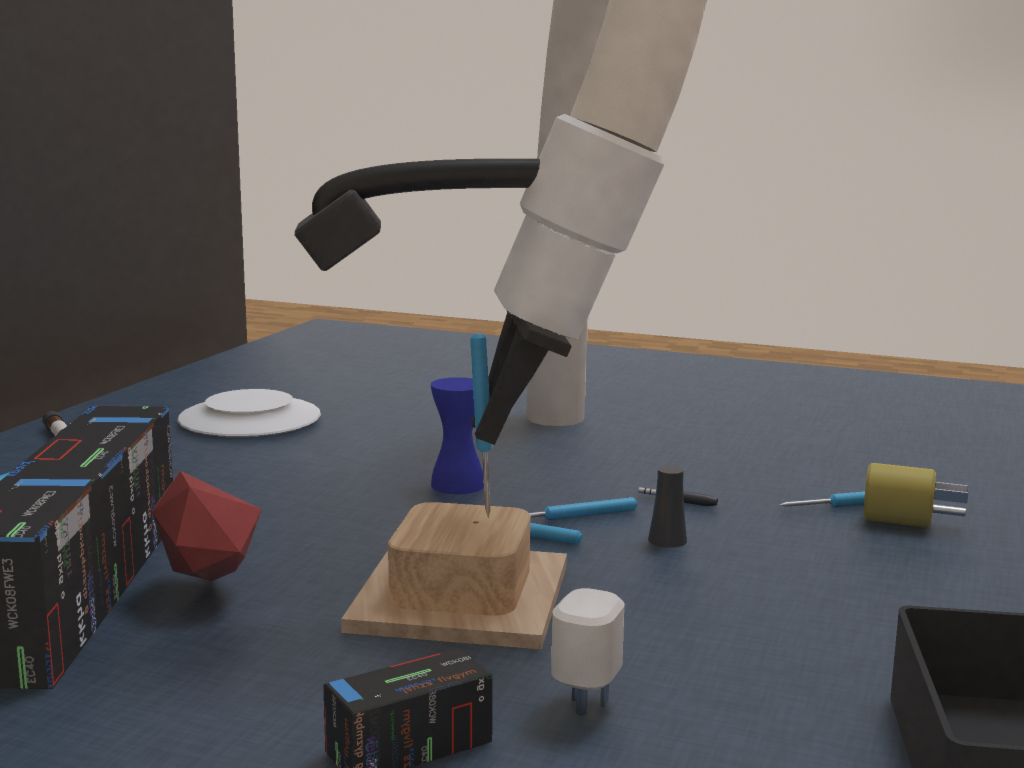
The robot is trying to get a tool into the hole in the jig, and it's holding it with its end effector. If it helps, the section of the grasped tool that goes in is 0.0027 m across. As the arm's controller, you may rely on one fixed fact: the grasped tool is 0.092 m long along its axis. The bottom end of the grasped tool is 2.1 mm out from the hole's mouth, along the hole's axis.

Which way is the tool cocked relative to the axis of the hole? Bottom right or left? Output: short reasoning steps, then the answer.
Bottom at [488, 518]
50 mm back along its center line: [482, 418]
If it were straight, that would be at [489, 421]
The difference has a component of 6.3 px left
At about 2.04 px/mm, that's 6.3 / 2.04 = 3.1 mm
Its top leans asin(3.1 / 50) = 4° that way, so its bottom points right
So: right

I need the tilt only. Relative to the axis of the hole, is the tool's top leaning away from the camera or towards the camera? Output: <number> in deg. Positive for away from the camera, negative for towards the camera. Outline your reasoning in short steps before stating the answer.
Bottom at [488, 518]
50 mm back along its center line: [482, 418]
If it were straight, that would be at [489, 421]
The difference has a component of 4.0 px away from the camera
At about 0.57 px/mm, that's 4.0 / 0.57 = 7.0 mm
Its top leans asin(7.0 / 50) = 8° that way, so its bottom points towards the camera
So: 8
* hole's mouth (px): [475, 522]
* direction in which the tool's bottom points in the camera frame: [0.05, 0.99, 0.11]
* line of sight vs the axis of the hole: 69 degrees
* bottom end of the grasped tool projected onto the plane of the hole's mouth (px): [488, 522]
